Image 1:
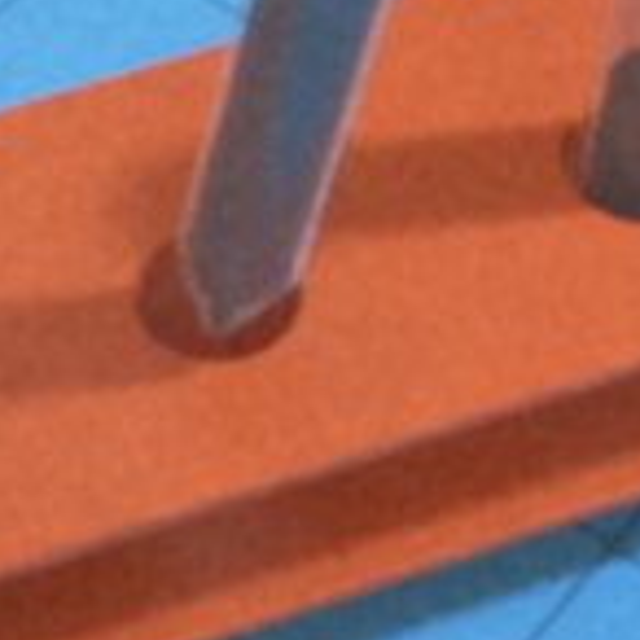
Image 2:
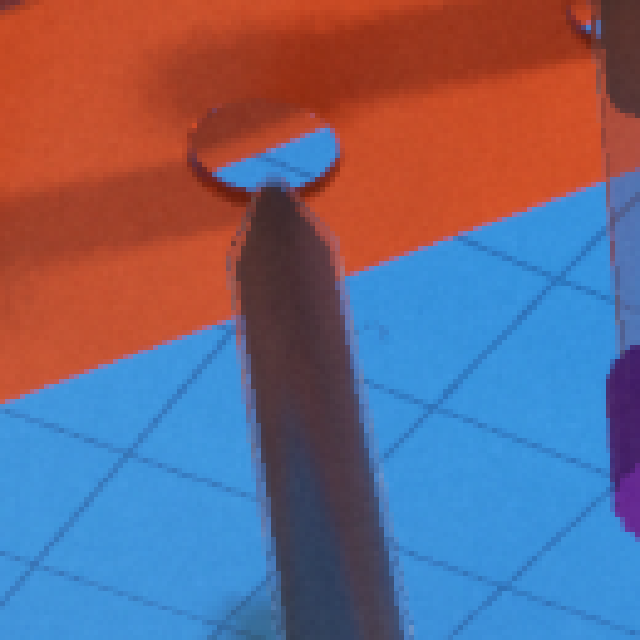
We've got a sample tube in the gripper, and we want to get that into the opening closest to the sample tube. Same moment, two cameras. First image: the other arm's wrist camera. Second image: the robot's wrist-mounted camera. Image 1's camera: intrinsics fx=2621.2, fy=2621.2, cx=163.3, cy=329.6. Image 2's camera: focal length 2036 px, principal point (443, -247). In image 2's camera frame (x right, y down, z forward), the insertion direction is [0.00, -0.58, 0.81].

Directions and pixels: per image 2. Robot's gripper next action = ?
Tilt the sample tube's tail end 10.2° left and 4.0° farther from the camera, pivoting on its tip. Move the sample tube 2.7 mm closer to the camera. Then guide it straight in.
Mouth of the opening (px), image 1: (216, 291)
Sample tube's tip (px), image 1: (218, 323)
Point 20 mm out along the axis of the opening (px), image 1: (212, 98)
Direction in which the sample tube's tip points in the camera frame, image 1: [-0.16, 0.59, 0.79]
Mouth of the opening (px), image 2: (263, 155)
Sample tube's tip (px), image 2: (271, 184)
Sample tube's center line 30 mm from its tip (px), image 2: (325, 520)
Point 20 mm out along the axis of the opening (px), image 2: (241, 377)
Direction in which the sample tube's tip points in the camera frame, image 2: [-0.18, -0.53, 0.83]
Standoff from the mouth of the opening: 0.3 mm
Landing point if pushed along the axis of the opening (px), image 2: (271, 181)
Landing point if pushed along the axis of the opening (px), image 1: (218, 326)
